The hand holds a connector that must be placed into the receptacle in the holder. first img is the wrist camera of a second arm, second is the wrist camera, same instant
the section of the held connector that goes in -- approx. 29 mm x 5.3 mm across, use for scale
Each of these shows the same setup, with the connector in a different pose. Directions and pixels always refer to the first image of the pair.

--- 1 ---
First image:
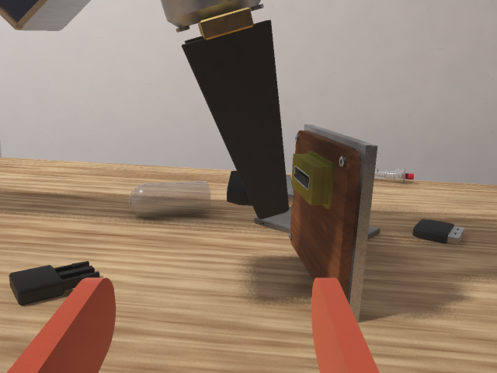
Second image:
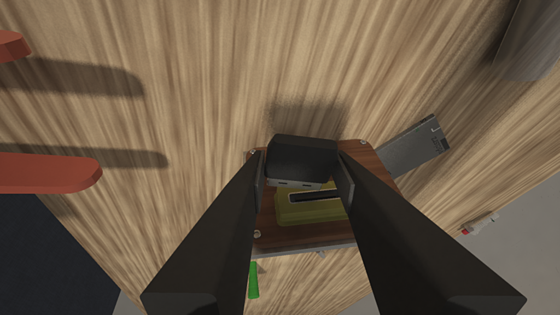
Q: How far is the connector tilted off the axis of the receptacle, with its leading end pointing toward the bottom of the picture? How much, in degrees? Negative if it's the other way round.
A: 2.3
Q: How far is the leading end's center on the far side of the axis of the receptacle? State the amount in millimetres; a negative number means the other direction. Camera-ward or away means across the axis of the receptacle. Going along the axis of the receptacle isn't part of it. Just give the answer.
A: -11.3
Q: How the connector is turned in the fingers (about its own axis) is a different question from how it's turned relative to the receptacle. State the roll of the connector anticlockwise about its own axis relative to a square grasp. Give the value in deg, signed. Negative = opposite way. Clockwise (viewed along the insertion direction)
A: 0.1
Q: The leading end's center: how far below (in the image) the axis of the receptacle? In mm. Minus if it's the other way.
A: 5.9
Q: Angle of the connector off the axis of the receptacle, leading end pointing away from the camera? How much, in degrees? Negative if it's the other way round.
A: -8.4
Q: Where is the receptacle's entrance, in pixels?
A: (301, 177)
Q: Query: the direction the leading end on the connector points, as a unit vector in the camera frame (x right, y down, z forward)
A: [1.00, 0.05, -0.01]

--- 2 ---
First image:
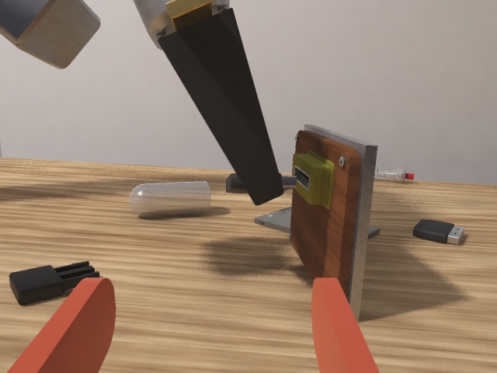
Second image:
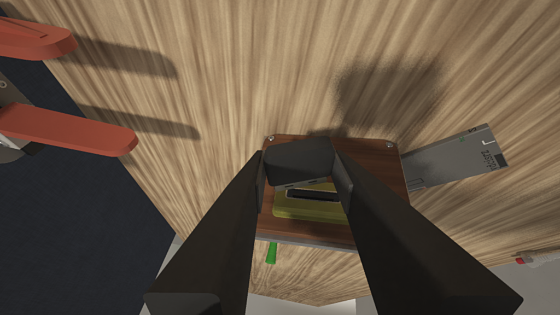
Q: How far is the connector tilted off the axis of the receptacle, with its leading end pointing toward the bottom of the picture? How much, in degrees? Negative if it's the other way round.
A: 0.0
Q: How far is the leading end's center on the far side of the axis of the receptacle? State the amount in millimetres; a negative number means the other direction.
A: -6.8
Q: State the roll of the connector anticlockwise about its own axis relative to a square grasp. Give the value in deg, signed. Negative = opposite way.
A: 9.8
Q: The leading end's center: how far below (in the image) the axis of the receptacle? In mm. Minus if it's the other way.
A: 3.7
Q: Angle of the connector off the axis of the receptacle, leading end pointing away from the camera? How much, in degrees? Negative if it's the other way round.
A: 0.0
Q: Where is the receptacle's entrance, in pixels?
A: (301, 177)
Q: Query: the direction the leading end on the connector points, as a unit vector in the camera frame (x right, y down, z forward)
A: [0.99, 0.01, 0.13]

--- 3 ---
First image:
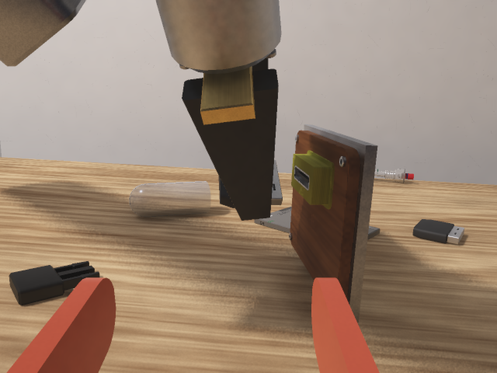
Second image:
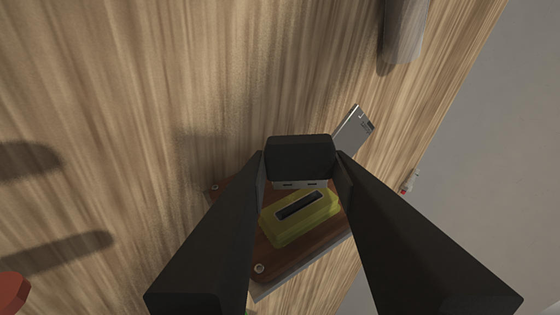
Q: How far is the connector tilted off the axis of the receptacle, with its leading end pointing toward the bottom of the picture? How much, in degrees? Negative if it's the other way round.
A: 0.9
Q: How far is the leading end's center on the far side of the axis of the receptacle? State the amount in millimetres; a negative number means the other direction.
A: 2.9
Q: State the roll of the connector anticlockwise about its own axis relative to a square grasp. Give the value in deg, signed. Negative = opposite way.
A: -0.1
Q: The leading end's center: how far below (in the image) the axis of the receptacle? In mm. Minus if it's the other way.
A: 2.5
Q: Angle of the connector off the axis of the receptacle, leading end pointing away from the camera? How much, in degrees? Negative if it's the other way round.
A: 0.6
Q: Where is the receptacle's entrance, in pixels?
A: (301, 177)
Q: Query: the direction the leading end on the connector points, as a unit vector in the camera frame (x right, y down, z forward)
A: [0.99, 0.03, 0.14]

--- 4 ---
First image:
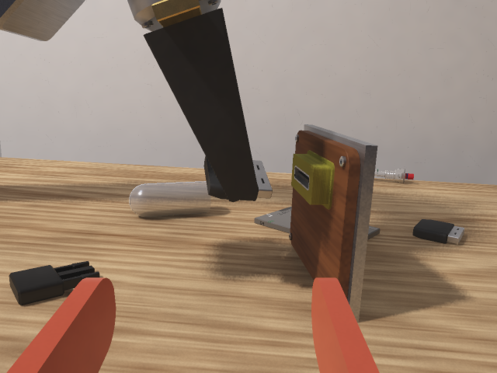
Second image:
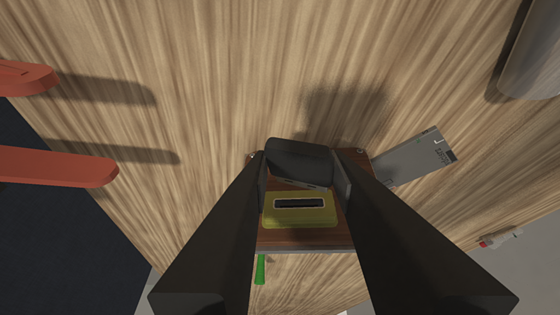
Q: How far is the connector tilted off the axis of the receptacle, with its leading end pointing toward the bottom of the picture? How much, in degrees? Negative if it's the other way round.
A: 3.2
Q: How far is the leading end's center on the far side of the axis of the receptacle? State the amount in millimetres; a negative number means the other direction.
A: 2.2
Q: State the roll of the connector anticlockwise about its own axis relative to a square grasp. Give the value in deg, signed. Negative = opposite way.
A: -20.1
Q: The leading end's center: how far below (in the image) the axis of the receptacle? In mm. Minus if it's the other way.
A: 1.1
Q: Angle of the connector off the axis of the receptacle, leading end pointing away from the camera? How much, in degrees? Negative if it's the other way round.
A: 6.4
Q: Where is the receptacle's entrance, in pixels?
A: (301, 177)
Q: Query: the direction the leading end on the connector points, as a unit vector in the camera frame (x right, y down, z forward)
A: [0.97, 0.06, 0.24]

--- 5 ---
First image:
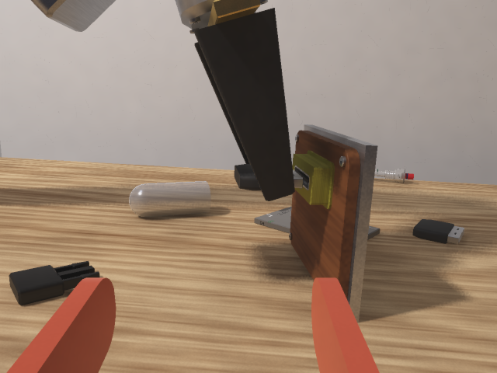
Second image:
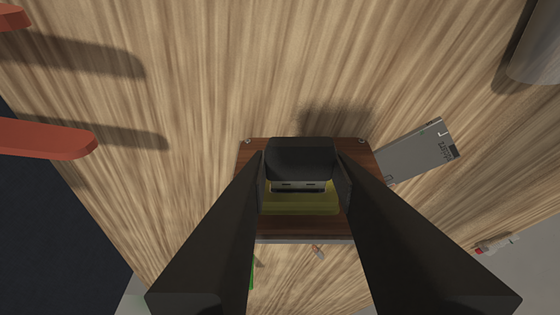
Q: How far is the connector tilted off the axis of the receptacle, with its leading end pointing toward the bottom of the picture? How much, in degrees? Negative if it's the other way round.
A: 0.0
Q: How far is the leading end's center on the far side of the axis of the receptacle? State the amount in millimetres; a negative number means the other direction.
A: 0.0
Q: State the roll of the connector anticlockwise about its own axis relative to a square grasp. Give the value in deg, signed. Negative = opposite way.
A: 0.0
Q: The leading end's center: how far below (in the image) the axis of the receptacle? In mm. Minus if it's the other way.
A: 0.0
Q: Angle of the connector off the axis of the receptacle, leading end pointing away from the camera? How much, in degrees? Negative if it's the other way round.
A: 0.0
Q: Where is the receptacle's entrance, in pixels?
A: (301, 177)
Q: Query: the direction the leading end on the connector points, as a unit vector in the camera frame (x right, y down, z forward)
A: [0.99, 0.01, 0.13]

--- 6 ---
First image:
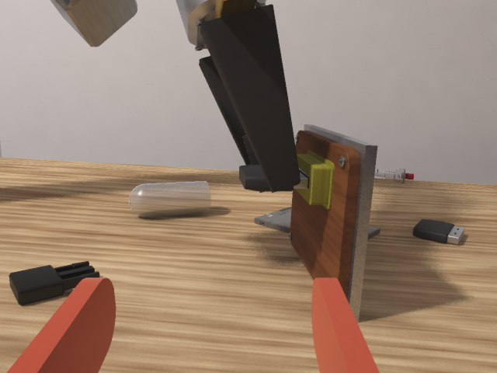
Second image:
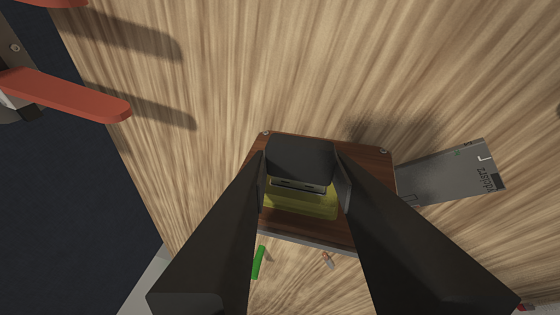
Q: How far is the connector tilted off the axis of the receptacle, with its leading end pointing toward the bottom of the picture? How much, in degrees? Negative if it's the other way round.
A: 0.1
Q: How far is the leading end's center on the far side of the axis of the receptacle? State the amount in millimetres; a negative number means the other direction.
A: 0.0
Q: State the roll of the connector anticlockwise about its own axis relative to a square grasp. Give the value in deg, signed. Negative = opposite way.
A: -14.1
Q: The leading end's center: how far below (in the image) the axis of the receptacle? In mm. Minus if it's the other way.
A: 0.3
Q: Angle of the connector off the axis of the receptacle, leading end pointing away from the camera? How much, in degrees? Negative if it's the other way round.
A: -0.1
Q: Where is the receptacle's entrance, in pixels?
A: (301, 177)
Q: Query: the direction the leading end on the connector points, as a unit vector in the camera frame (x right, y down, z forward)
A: [0.99, 0.01, 0.13]
